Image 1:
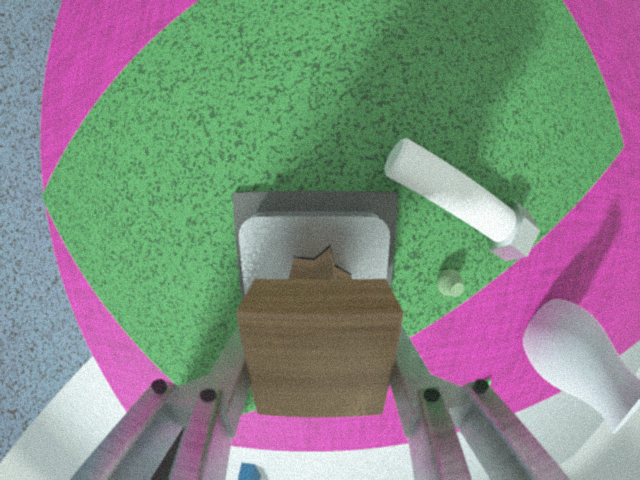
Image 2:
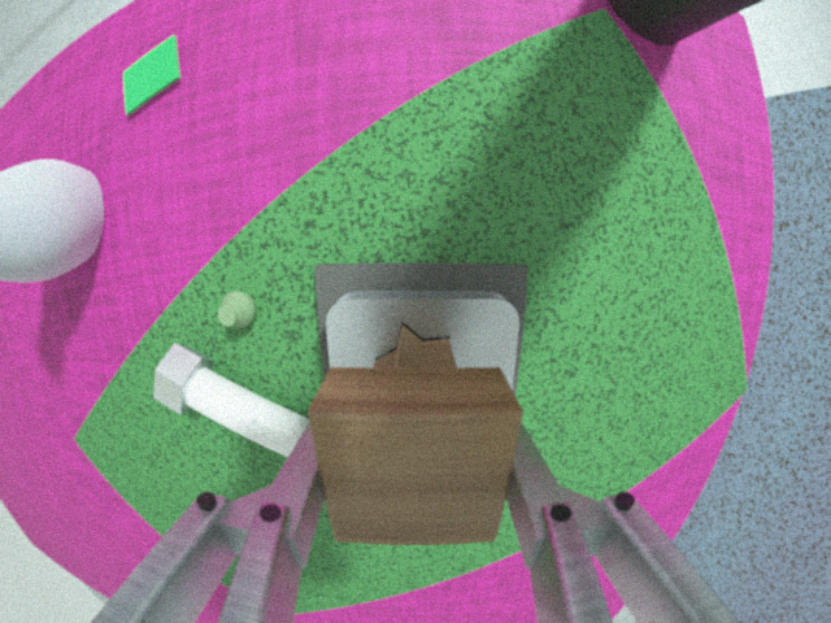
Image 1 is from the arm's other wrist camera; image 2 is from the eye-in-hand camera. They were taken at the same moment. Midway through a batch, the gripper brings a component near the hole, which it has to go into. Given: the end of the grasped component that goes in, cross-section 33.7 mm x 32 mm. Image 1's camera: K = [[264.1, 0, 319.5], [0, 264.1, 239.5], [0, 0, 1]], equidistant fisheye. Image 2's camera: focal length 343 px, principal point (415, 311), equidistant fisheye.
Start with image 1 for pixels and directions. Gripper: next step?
It's lined up and straight, so push it straight in.
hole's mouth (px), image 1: (319, 274)
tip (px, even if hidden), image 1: (320, 275)
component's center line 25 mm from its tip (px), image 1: (320, 295)
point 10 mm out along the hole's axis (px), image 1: (319, 281)
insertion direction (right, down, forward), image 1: [0.00, -0.27, 0.96]
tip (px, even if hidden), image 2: (415, 360)
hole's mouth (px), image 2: (415, 359)
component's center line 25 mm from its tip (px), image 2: (415, 387)
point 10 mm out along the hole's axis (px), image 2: (415, 369)
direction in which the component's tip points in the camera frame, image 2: [0.00, -0.27, 0.96]
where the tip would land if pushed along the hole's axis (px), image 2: (415, 359)
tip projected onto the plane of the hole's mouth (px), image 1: (320, 274)
